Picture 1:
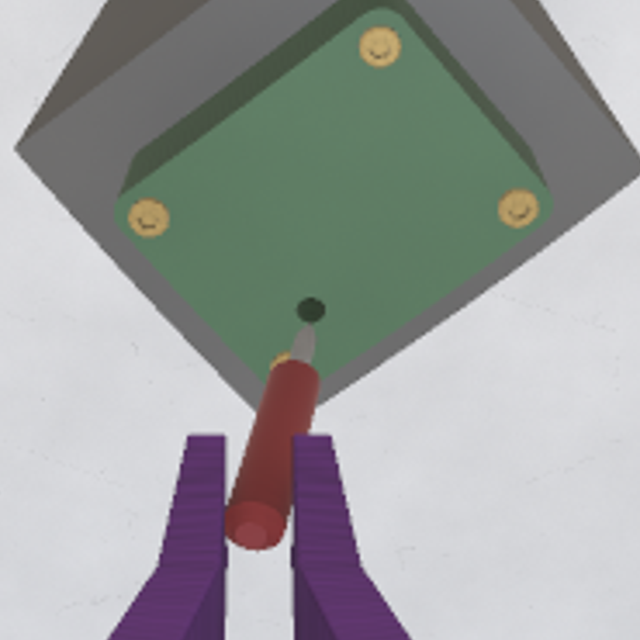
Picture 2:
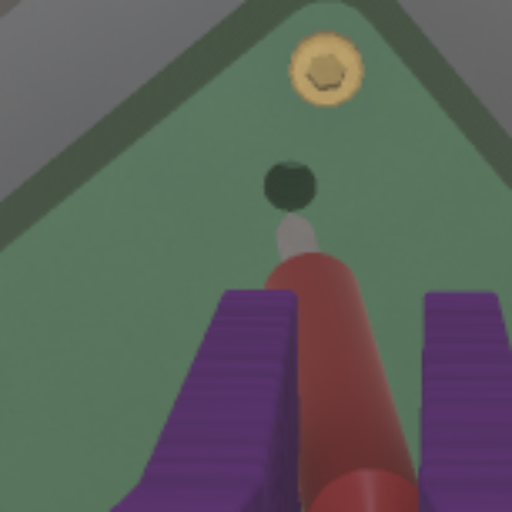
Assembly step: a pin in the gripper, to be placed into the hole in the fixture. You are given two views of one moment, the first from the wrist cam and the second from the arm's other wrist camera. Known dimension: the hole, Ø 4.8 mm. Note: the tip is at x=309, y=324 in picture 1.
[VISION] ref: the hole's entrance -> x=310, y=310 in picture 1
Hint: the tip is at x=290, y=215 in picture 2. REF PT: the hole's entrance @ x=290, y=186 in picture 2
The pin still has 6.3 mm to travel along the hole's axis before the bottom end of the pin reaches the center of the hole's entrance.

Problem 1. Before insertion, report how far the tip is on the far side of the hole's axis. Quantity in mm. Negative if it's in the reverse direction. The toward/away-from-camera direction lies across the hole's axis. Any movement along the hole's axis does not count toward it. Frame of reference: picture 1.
-0.5

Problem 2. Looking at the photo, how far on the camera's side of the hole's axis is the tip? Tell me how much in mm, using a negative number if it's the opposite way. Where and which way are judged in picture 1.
0.5

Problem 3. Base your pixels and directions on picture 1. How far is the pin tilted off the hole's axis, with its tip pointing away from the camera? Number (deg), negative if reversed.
0

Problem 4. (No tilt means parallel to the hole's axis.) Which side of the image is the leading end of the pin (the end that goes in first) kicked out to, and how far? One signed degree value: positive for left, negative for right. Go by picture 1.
-6°

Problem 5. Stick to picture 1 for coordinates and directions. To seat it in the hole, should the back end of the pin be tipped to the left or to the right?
right
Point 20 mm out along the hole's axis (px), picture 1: x=309, y=367
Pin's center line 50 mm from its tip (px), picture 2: x=353, y=466
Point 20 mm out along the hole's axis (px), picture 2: x=284, y=265
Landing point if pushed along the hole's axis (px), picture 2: x=291, y=191
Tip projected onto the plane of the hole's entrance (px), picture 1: x=310, y=307
